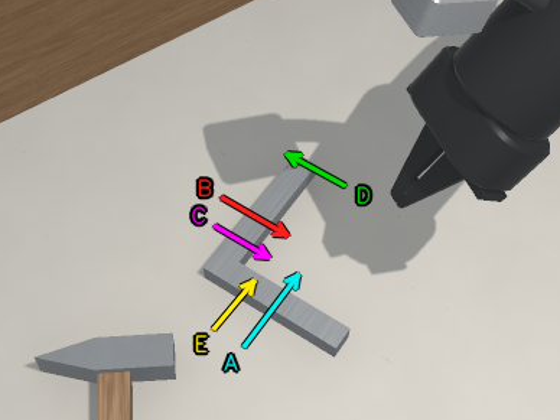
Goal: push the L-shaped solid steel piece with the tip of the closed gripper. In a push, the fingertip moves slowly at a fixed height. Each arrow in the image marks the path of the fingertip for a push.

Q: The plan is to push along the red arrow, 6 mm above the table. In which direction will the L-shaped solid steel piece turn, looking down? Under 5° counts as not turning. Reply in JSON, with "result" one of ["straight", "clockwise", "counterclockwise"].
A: {"result": "clockwise"}
